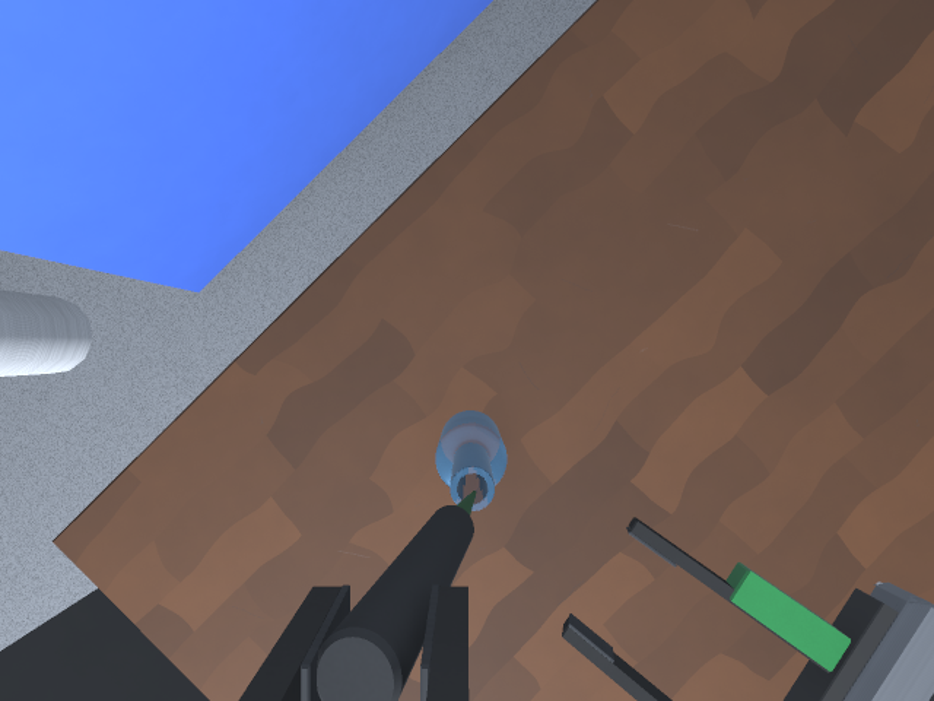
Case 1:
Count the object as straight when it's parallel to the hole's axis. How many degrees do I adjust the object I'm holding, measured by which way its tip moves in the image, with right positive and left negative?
-9°
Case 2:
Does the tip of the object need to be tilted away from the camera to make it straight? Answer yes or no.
no
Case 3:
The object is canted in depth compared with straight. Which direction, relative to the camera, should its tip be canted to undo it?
Toward the camera
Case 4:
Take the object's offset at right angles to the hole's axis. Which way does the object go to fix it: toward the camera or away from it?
Toward the camera, 2 mm.
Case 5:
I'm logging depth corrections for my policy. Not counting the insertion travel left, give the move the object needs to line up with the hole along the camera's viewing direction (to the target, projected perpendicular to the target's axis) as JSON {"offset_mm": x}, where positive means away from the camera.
{"offset_mm": -2}
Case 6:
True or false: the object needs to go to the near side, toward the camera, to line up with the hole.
True
